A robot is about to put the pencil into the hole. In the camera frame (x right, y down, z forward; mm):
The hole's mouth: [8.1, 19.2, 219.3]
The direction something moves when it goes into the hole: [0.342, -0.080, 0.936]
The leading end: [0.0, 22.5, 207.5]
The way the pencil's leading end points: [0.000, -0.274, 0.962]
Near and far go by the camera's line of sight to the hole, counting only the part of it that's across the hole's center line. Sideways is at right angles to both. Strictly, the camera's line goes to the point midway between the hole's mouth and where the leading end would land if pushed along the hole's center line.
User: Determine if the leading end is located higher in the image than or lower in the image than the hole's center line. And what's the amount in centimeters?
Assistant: lower, 0.03 cm

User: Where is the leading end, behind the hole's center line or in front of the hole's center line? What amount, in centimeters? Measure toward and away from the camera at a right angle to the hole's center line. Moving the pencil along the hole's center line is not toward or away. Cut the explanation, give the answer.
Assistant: behind, 0.42 cm

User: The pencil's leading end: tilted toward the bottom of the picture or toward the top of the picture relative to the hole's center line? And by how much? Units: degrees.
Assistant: up, 19 degrees

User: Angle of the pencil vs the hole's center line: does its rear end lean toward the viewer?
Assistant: yes
